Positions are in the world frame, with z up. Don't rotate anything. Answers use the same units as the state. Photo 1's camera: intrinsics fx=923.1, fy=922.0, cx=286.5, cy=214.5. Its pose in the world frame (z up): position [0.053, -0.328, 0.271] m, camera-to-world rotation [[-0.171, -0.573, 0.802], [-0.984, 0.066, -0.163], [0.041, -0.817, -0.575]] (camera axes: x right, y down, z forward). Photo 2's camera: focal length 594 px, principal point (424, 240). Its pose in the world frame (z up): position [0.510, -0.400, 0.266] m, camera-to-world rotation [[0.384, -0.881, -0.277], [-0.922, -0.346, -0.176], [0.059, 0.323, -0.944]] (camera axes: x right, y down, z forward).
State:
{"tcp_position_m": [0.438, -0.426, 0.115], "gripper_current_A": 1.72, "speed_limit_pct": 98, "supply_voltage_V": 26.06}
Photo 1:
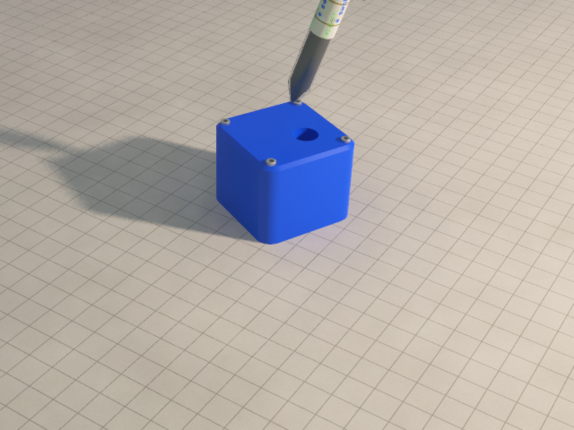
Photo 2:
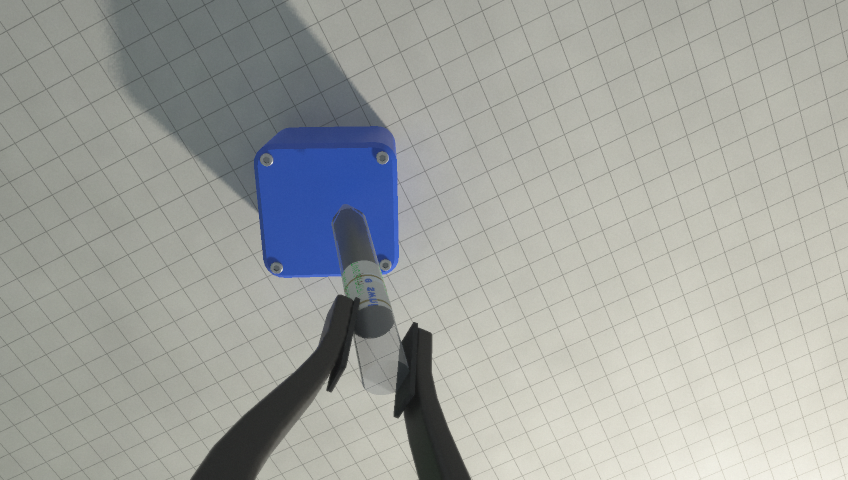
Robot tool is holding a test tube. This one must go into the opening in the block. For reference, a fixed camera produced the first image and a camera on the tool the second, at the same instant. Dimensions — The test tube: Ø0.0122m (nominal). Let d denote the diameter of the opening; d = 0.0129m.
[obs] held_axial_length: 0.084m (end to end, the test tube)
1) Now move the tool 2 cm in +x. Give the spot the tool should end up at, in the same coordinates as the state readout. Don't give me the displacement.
[0.458, -0.426, 0.115]
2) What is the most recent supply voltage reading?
26.06 V
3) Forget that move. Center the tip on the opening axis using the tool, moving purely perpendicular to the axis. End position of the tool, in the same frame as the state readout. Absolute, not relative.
[0.426, -0.431, 0.115]
